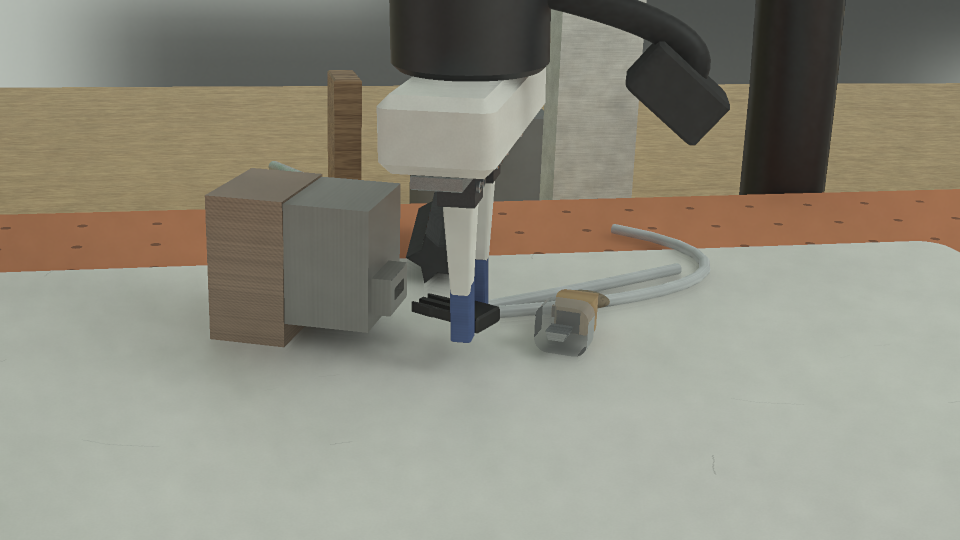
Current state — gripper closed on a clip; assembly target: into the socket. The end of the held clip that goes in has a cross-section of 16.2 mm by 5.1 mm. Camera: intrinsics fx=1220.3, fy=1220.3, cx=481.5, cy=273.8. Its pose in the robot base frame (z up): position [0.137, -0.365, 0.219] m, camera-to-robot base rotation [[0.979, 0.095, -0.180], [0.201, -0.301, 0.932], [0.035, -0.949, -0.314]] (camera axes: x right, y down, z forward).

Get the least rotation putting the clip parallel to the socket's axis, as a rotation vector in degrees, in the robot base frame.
[0, 0, 22]
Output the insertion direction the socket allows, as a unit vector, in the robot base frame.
[-1.00, 0.00, 0.00]
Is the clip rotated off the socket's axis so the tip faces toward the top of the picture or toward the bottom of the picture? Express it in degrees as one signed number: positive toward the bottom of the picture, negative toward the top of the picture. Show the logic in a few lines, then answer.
Tip at (420, 302)
30 mm back along its center line: (472, 315)
If it were straight, that would be at (481, 308)
The difference has a component of 8.1 px toward the bottom of the picture
At about 2.13 px/mm, that's 8.1 / 2.13 = 3.8 mm
Its rear end leans asin(3.8 / 30) = 7° that way, so its tip points toward the top of the picture
Final answer: -7
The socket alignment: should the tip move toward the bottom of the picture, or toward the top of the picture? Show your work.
Tip at (420, 302), socket at (399, 289)
Gap along the axis ≈ 10.7 mm
Pushed straight in, it lands at (398, 300)
Its miss has a component of 11.1 px toward the bottom of the picture
Scale that way ≈ 2.09 px/mm
Offset = 11.1 / 2.09 = 5.3 mm
Final answer: up
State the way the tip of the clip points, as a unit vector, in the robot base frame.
[-0.93, 0.37, 0.00]
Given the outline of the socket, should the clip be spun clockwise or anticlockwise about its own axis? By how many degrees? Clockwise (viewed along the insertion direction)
2° clockwise
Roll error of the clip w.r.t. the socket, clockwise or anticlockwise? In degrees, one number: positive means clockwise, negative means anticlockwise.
-2
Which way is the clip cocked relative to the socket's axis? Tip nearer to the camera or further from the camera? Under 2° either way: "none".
further
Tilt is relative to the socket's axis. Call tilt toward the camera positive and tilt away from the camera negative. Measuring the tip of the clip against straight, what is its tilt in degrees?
-21°
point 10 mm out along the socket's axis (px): (419, 291)
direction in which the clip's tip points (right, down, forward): [-0.84, -0.20, 0.51]
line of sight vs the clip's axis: 57°
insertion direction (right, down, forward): [-0.98, -0.10, 0.18]
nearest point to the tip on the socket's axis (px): (421, 291)
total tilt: 22°
